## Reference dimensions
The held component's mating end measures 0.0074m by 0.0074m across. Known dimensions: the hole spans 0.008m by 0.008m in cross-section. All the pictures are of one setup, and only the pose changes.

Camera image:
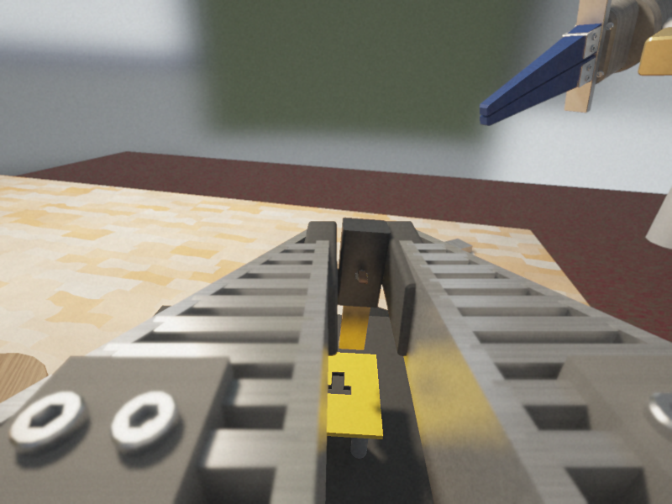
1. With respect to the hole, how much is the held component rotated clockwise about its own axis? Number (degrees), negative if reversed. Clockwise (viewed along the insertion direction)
-3
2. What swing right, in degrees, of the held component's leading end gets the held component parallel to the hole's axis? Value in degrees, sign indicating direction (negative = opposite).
3
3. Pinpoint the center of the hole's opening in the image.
(337, 382)
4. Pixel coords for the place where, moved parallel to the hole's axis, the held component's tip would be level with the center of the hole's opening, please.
(348, 373)

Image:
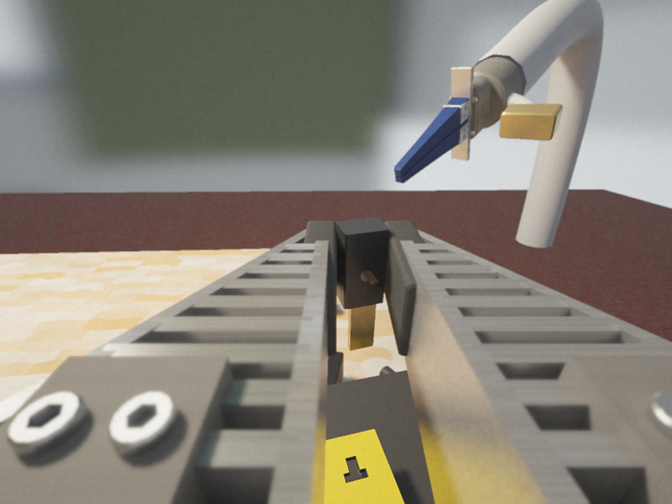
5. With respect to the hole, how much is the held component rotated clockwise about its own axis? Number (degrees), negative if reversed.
-2
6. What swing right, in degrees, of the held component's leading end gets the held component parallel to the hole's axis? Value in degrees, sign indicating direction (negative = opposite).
0
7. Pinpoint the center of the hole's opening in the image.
(353, 468)
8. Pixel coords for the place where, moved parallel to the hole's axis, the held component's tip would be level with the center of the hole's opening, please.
(351, 456)

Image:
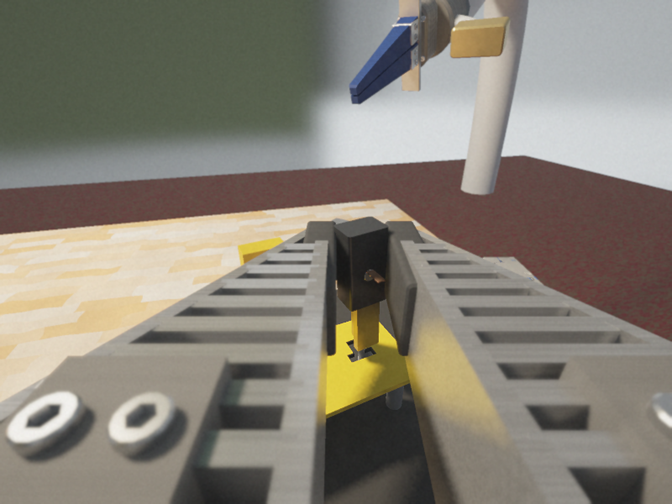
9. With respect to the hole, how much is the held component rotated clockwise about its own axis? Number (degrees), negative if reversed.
-2
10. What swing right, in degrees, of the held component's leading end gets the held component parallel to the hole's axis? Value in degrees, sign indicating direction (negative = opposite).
-2
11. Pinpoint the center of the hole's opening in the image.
(357, 348)
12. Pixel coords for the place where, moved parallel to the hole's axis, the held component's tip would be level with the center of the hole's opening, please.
(361, 348)

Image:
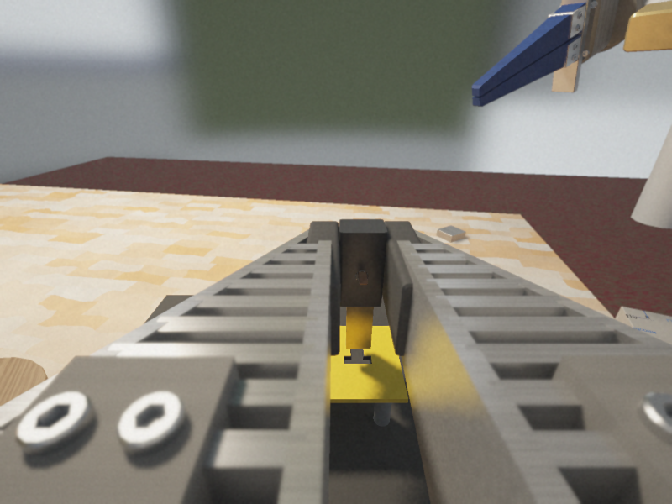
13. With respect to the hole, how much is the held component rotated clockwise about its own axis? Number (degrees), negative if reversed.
0
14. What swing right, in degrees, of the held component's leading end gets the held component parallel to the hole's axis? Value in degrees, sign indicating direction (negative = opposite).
0
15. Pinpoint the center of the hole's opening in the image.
(357, 353)
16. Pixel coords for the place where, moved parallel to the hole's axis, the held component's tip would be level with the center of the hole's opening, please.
(357, 353)

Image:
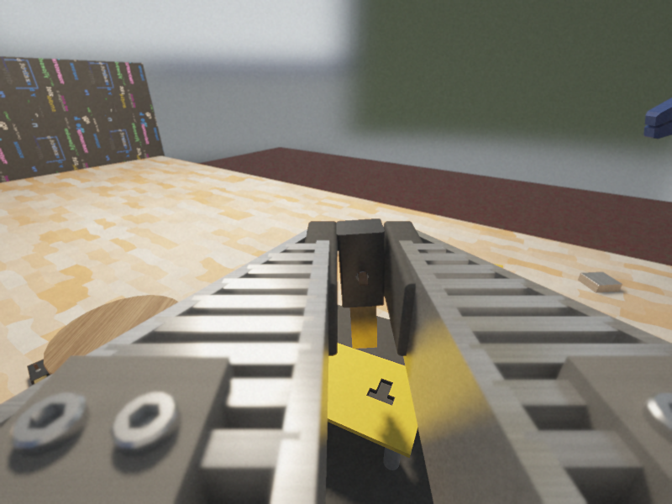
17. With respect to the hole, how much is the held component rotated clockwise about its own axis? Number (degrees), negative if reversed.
-25
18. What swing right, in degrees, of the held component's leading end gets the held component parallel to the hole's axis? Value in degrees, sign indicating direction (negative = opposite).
-4
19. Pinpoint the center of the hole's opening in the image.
(383, 390)
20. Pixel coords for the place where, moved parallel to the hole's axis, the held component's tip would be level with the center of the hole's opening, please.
(361, 379)

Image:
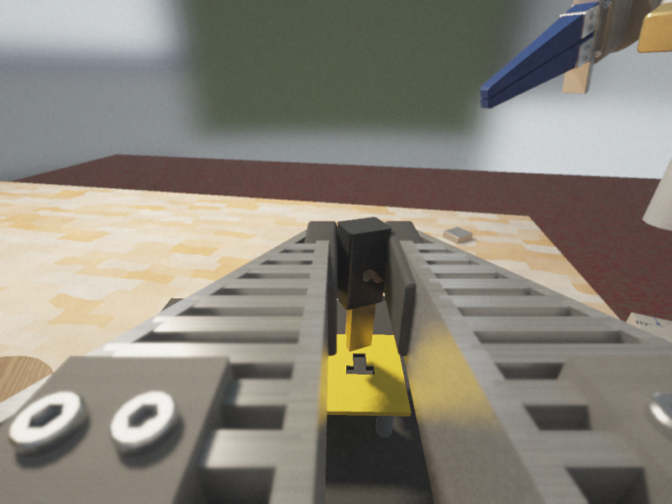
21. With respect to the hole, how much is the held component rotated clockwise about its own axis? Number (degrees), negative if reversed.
-25
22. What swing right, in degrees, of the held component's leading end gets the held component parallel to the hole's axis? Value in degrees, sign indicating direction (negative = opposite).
2
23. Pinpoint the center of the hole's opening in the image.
(359, 363)
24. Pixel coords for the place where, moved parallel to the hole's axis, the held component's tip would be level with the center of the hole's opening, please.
(354, 358)

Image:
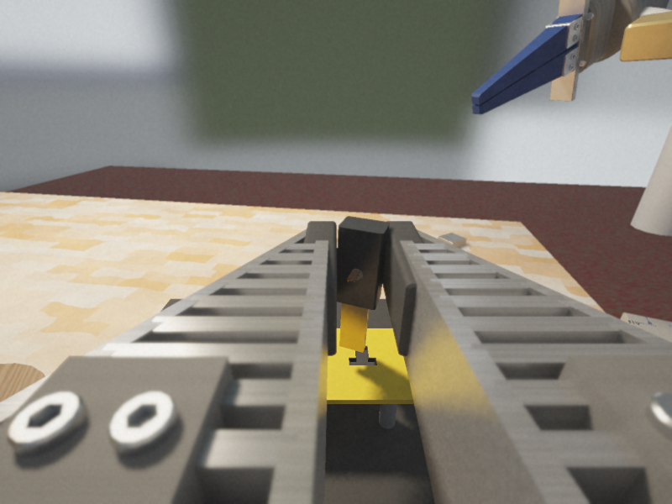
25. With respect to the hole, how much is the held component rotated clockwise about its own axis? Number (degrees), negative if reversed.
19
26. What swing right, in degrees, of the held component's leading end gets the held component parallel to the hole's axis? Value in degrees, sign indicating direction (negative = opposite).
2
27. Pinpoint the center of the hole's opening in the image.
(362, 355)
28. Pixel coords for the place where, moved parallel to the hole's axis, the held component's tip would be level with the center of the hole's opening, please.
(354, 357)

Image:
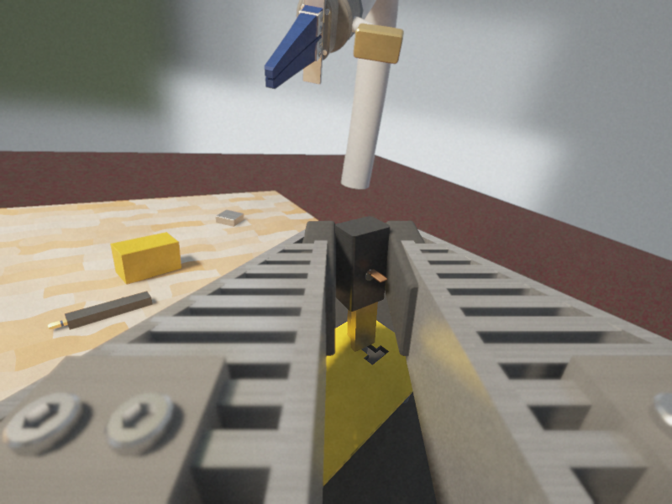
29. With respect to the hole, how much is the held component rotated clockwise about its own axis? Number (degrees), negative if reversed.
15
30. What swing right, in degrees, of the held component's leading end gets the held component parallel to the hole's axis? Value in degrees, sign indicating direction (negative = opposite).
-8
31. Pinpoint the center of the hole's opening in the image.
(369, 349)
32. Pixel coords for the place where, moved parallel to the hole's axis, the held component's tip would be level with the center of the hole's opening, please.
(357, 341)
